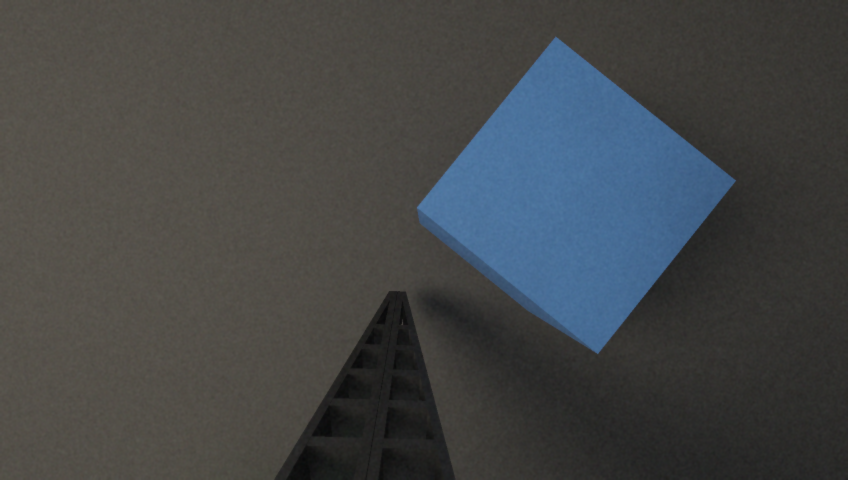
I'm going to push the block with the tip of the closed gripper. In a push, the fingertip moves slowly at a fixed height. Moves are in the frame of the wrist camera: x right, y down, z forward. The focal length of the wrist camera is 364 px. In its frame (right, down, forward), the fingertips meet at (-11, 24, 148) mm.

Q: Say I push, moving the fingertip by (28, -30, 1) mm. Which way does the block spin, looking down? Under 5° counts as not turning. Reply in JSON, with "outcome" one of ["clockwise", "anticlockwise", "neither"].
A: {"outcome": "clockwise"}

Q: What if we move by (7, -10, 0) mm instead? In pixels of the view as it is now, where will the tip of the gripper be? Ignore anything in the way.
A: (413, 275)

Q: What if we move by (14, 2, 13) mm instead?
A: (431, 300)

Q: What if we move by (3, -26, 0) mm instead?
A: (404, 235)

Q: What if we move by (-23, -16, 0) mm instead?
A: (342, 260)

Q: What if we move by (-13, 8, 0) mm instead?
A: (365, 318)
